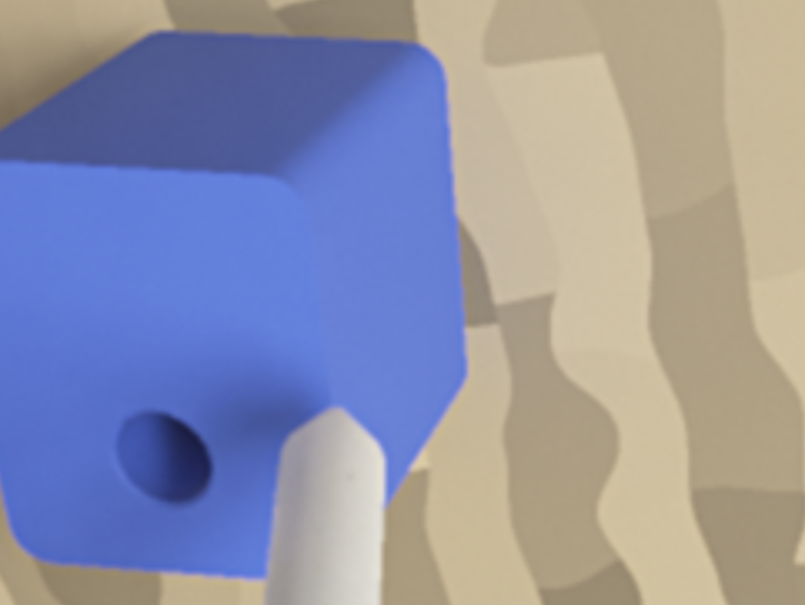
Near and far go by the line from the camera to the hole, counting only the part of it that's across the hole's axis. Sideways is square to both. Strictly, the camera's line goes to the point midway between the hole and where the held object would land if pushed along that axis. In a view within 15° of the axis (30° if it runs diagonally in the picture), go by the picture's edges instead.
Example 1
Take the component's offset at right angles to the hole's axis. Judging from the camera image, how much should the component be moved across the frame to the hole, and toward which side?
10.0 mm toward the left
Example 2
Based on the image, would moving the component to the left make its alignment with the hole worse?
No
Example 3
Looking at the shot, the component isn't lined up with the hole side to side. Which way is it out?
Right
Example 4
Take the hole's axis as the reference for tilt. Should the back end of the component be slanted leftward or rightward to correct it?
It should be slanted leftward.
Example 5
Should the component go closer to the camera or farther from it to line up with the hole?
Farther
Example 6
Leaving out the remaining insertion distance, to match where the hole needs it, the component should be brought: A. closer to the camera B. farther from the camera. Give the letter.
B
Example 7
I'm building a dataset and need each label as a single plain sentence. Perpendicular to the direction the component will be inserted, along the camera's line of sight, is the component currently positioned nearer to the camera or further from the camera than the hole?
It is positioned nearer to the camera.
